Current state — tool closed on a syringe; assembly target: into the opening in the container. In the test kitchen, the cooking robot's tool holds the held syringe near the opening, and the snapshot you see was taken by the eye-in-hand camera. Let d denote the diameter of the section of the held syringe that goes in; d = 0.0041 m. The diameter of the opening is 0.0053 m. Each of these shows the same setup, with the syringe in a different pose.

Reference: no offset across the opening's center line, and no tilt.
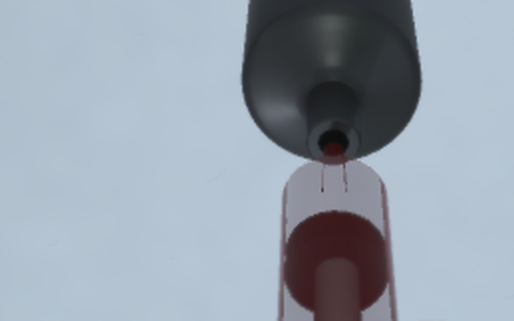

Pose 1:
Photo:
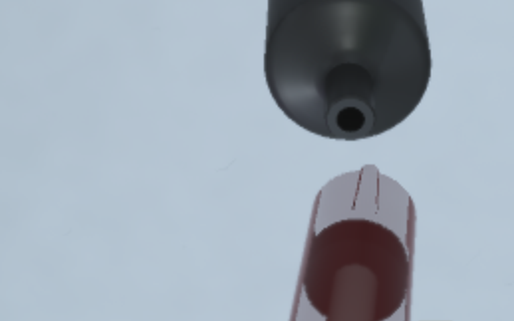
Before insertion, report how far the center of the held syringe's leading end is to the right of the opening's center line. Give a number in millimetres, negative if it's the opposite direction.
3
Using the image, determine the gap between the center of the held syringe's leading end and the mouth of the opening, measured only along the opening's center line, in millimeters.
20 mm
